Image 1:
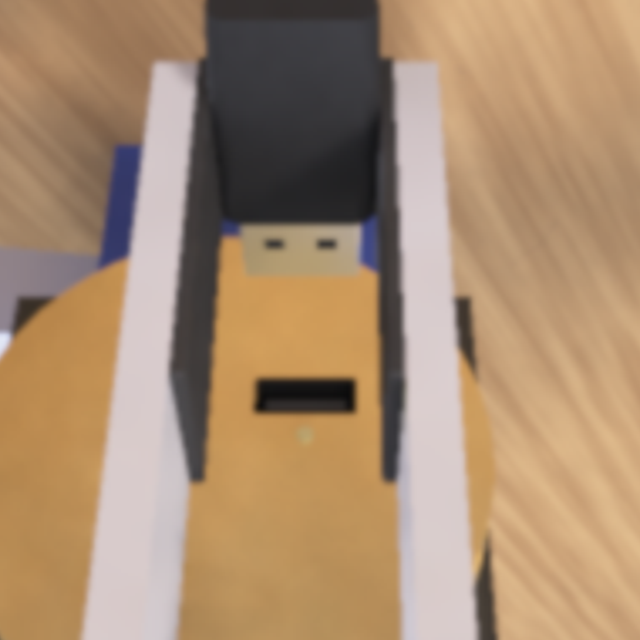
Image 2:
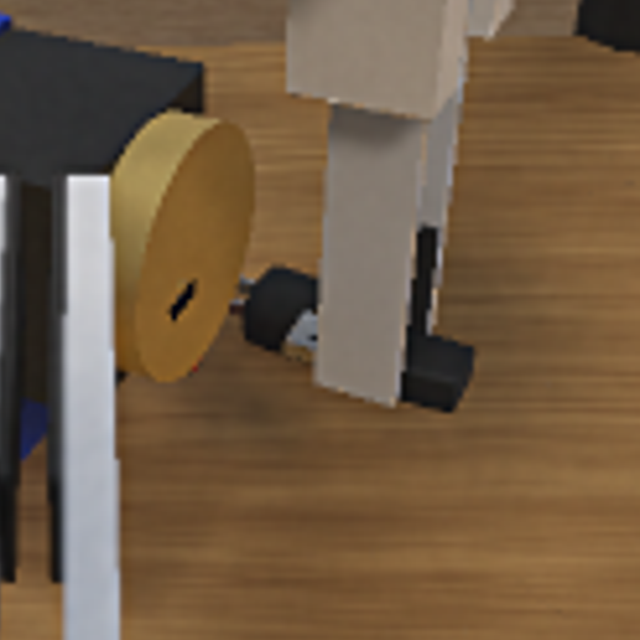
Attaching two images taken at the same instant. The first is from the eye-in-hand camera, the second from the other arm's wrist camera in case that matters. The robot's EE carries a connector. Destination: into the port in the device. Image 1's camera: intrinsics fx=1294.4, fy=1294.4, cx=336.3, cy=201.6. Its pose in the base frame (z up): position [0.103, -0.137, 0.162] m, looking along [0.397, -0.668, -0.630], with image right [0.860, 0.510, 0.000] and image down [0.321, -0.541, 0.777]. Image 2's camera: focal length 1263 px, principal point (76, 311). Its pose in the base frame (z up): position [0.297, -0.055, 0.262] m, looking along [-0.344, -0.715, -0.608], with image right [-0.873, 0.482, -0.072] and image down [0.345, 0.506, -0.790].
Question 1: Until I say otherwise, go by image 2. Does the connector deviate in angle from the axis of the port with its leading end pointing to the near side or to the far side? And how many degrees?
0°
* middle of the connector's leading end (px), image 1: (302, 259)
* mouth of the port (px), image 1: (305, 395)
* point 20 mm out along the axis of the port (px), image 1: (302, 303)
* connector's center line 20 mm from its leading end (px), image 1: (297, 133)
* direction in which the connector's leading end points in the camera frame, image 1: [0.00, 0.63, 0.78]
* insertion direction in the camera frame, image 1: [0.00, 0.63, 0.78]
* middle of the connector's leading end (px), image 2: (294, 332)
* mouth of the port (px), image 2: (182, 301)
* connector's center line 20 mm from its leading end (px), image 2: (379, 356)
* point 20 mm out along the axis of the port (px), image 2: (260, 323)
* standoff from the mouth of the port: 28.3 mm
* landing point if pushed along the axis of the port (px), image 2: (182, 301)
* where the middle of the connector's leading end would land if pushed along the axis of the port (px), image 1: (306, 396)
